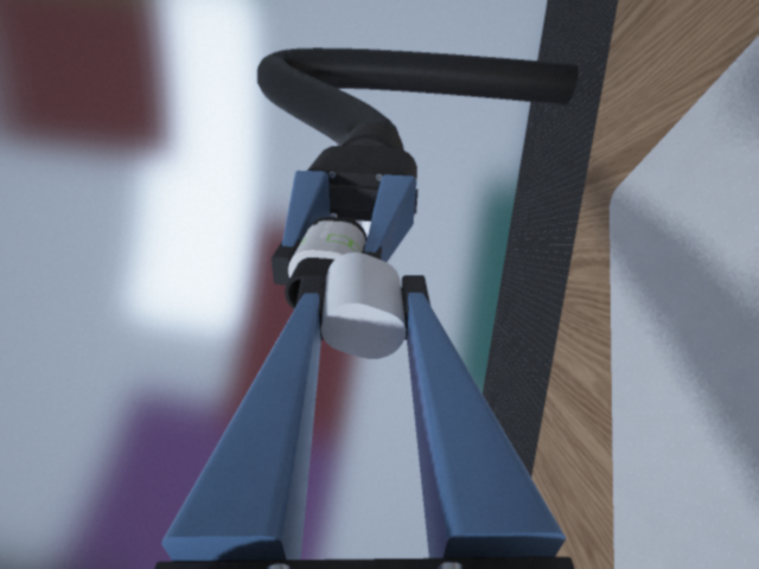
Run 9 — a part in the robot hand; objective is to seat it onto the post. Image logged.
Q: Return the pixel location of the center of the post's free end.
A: (314, 296)
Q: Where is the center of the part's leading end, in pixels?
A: (363, 279)
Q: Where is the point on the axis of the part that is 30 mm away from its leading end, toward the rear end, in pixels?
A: (363, 325)
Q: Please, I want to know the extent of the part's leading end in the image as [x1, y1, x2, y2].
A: [327, 252, 399, 304]
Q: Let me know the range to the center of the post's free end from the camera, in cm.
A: 20.4 cm
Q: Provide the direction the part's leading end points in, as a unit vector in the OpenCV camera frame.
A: [-0.01, -0.60, 0.80]
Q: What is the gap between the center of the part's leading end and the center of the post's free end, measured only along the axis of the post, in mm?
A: 2.7 mm
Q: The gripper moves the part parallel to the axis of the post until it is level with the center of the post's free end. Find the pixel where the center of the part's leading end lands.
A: (364, 276)
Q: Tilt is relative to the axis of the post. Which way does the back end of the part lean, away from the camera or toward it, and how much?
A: Away from the camera, 2 degrees.
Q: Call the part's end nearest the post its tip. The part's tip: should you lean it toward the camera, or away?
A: away
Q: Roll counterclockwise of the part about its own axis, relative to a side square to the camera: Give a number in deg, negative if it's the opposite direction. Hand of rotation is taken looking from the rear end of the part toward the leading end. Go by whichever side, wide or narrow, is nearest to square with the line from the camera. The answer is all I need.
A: -25
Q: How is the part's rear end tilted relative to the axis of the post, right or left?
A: right
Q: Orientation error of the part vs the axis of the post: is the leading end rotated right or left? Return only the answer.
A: left
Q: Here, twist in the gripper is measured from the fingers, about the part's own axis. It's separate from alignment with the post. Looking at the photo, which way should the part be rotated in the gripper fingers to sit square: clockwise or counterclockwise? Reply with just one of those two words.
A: counterclockwise
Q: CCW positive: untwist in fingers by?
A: +25°
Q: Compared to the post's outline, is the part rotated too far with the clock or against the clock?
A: with
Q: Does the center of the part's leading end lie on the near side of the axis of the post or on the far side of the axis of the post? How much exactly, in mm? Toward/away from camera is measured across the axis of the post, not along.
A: near side, 19.3 mm
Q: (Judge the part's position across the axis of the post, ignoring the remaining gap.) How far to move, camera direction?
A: 19.3 mm away from the camera.
